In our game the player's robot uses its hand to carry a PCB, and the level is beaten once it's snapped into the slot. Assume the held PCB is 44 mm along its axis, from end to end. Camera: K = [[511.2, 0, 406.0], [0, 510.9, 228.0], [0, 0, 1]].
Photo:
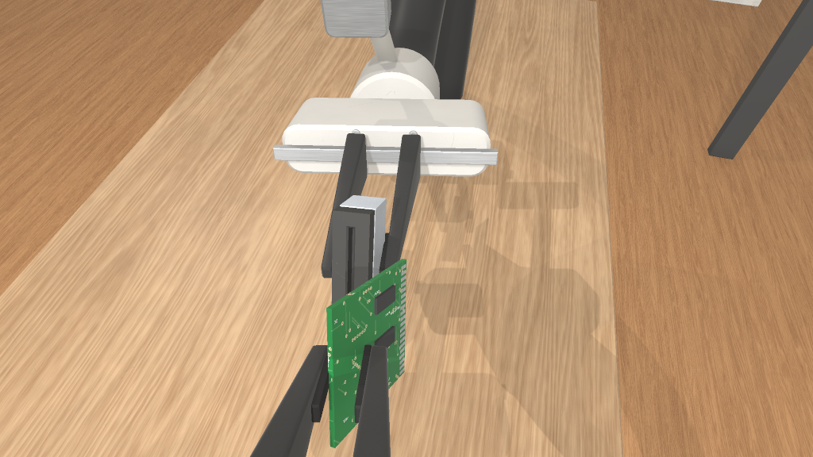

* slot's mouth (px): [349, 278]
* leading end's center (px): [403, 316]
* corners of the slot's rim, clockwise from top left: [348, 227], [353, 228], [351, 326], [346, 326]
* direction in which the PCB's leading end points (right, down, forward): [0.43, -0.23, 0.87]
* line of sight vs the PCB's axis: 35 deg
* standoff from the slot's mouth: 27 mm
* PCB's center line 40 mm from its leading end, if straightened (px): [373, 382]
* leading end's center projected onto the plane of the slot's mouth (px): [417, 286]
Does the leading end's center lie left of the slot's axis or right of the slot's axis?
right
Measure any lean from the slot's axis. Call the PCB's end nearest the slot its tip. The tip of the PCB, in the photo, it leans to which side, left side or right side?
right
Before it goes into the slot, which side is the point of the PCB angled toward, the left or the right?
It's angled toward the right.
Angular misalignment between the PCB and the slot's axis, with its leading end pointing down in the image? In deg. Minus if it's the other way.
1
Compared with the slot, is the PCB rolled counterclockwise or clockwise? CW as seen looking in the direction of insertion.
counterclockwise
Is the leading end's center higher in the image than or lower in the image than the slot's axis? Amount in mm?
lower, 1 mm
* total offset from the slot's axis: 27 mm
